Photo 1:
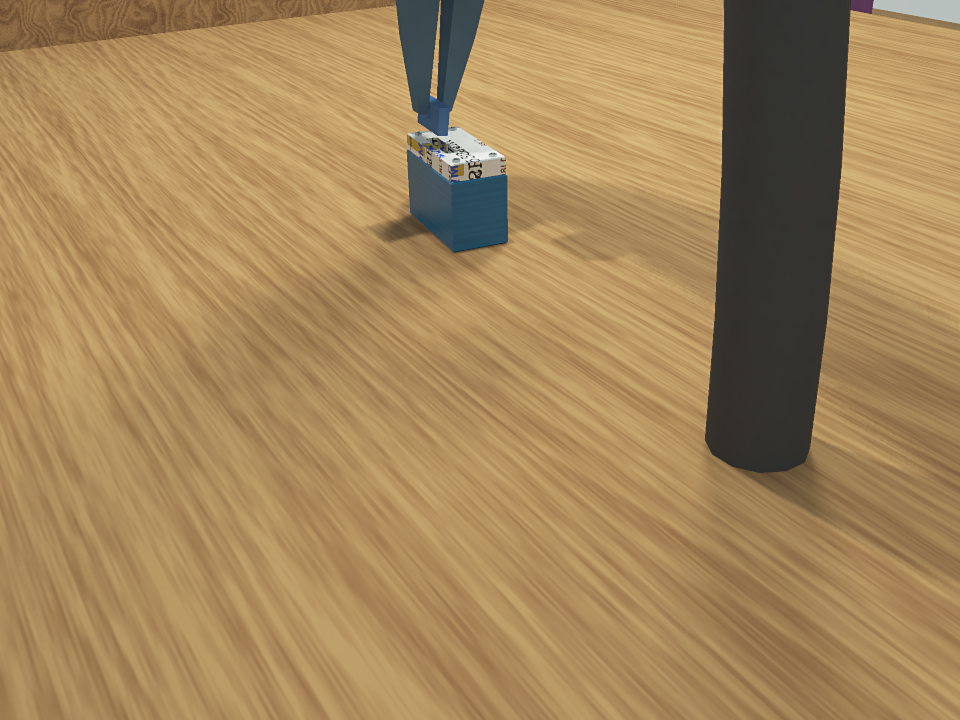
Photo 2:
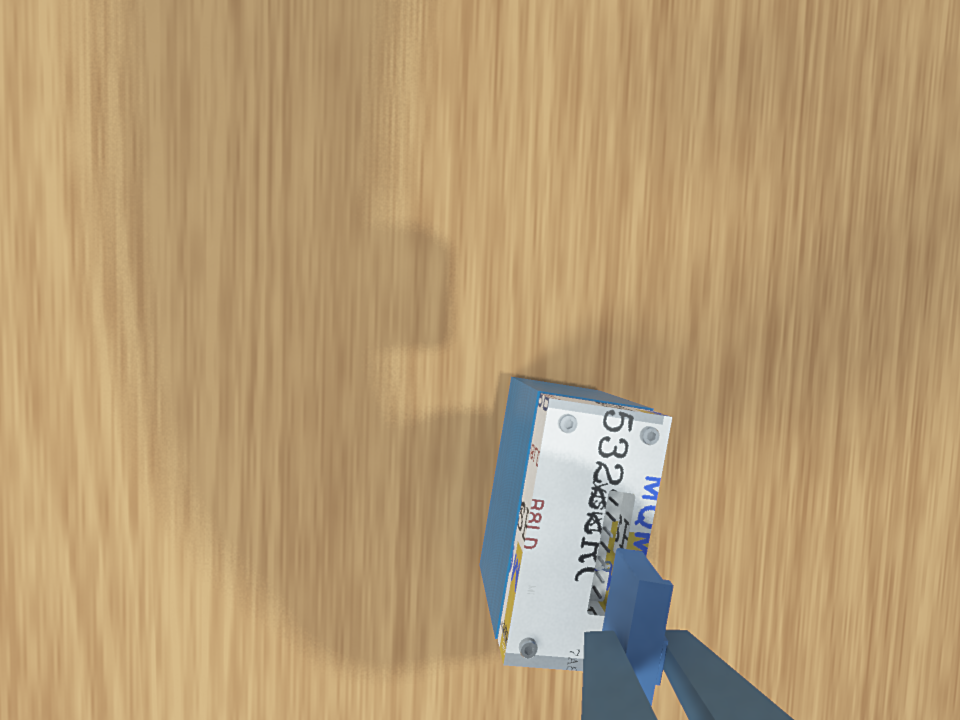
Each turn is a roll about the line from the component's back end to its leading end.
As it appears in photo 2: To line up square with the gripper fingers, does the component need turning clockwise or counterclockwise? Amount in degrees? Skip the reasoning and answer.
counterclockwise, 11°
